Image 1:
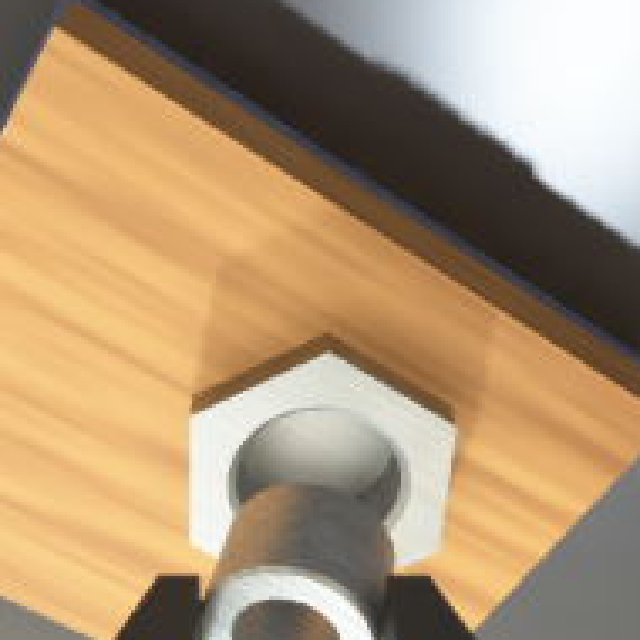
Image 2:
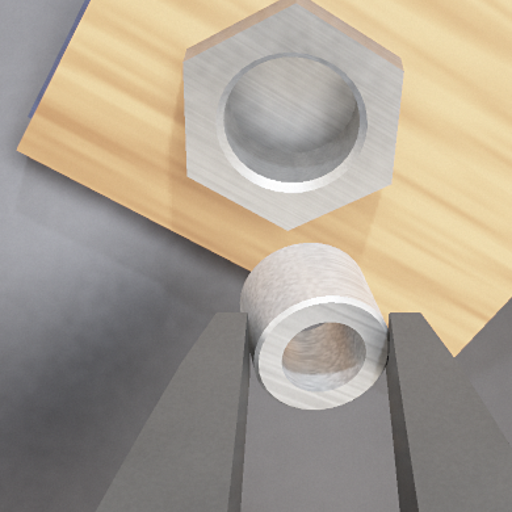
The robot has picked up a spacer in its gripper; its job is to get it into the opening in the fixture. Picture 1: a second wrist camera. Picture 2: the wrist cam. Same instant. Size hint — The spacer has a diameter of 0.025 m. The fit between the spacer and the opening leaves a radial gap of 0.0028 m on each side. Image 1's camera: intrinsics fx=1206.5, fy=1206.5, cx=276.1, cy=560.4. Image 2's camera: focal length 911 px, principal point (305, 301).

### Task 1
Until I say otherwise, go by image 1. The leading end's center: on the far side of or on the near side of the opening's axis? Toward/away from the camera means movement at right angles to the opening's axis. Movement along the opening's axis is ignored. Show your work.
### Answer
Image 1: leading end at (310, 553), opening at (318, 487)
Image 2: leading end at (303, 299), opening at (291, 125)
Let g be the gap along the axis, d the offset away from image 1's camera, and s the offset to the right in image 1
s ≈ -1.8 mm
In image 1 it looks 9.5 mm out along the axis: 0.54 g + 0.84 d + 0.01 s = 9.5
In image 2 it looks 33.0 mm out along the axis: 0.42 g - 0.9 d + 0.08 s = 33.0
Solving: g = 43.4 mm, d = -16.6 mm
=> Near side

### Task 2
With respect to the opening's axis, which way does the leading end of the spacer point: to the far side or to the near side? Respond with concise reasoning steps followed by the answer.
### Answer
If it were straight, the spacer would be seen about 36° from end-on
It's seen about 39° from end-on
Its back end leans 39 - 36 = 3° to the far side, so its leading end points to the near side
=> Near side

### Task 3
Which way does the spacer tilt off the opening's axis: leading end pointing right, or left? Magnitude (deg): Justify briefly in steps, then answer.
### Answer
Leading end at (310, 553)
10 mm back along its center line: (298, 596)
If it were straight, that would be at (312, 595)
The difference has a component of 13.6 px left
At about 7.15 px/mm, that's 13.6 / 7.15 = 1.9 mm
Its back end leans asin(1.9 / 10) = 11° that way, so its leading end points right
=> Right, 11°

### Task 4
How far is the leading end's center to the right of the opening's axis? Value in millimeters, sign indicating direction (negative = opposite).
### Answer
-1.8
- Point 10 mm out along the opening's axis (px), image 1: (320, 518)
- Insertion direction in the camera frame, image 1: [0.00, -0.59, 0.81]
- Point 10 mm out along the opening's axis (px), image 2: (291, 146)
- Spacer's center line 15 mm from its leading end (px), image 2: (319, 343)
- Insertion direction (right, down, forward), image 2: [0.00, -0.59, 0.81]
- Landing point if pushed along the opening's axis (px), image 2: (304, 190)
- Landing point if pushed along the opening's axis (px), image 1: (304, 409)

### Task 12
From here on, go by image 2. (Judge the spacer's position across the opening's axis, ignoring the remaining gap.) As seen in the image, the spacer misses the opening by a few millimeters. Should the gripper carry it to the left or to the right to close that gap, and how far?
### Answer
To the left, 3.0 mm

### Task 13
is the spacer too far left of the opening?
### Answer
no

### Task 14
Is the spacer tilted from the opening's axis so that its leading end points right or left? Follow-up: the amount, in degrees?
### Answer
Left, 11°

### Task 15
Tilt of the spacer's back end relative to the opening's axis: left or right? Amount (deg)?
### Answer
Right, 11°
